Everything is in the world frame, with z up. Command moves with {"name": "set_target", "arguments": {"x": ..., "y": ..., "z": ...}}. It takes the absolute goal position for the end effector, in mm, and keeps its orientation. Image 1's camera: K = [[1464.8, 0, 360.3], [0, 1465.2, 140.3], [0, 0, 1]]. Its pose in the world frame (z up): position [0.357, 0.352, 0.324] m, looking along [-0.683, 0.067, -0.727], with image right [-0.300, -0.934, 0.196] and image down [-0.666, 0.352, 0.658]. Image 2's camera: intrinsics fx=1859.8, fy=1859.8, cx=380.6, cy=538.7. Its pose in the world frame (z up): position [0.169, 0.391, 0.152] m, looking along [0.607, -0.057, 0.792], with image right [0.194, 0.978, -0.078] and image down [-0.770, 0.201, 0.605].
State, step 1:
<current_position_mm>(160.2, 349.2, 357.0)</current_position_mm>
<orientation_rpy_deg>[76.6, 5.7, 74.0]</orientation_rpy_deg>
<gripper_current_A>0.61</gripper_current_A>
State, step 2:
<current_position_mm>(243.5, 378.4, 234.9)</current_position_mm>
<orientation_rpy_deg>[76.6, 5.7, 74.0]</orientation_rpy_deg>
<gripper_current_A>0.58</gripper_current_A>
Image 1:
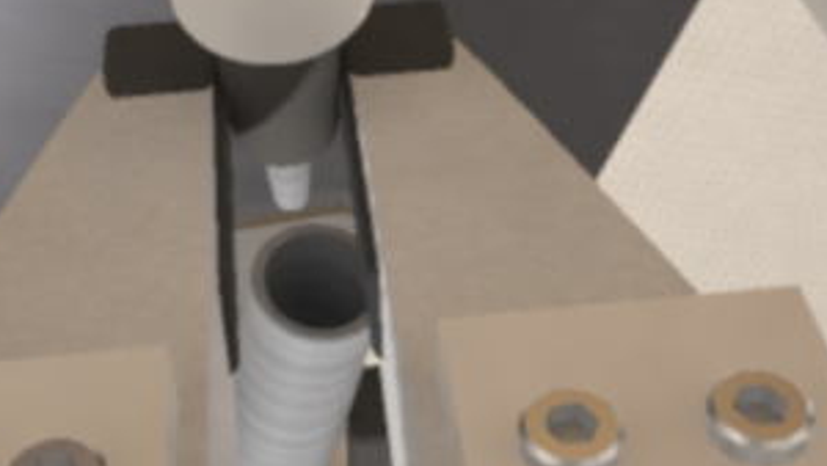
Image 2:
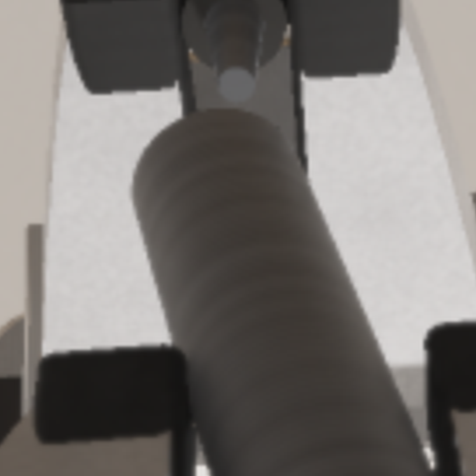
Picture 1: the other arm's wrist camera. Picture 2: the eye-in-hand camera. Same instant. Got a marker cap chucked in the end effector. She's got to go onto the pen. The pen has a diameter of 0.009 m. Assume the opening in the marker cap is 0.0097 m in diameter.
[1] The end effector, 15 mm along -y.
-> {"name": "set_target", "arguments": {"x": 243.5, "y": 363.4, "z": 234.9}}
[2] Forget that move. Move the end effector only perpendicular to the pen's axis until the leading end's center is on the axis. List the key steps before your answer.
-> Now at (243.5, 378.4, 234.9)
Move by (1.0, 1.3, -2.7)
x: 243.5 + 1.0 = 244.5
y: 378.4 + 1.3 = 379.7
z: 234.9 - 2.7 = 232.2
Answer: {"name": "set_target", "arguments": {"x": 244.5, "y": 379.7, "z": 232.2}}
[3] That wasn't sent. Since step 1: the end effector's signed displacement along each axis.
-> (83.3, 29.2, -122.1)
